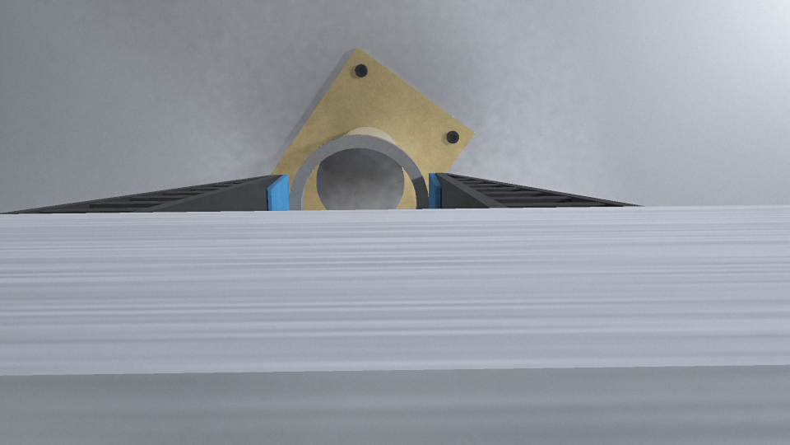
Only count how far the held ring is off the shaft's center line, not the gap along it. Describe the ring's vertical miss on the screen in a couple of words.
Too far down
